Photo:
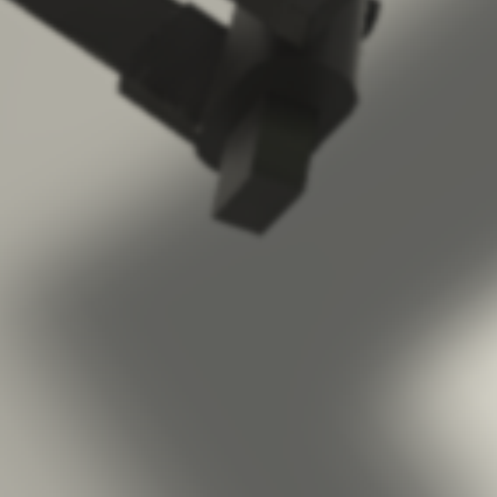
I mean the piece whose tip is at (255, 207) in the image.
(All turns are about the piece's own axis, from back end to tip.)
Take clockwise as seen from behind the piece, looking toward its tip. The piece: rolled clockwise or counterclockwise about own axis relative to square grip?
Counterclockwise
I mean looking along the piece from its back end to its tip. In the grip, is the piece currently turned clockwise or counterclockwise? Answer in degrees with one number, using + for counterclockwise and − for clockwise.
15
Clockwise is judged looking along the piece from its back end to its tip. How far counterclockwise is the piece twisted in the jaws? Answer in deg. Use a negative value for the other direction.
15
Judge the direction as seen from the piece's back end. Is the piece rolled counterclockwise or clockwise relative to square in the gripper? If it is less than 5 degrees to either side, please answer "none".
Counterclockwise
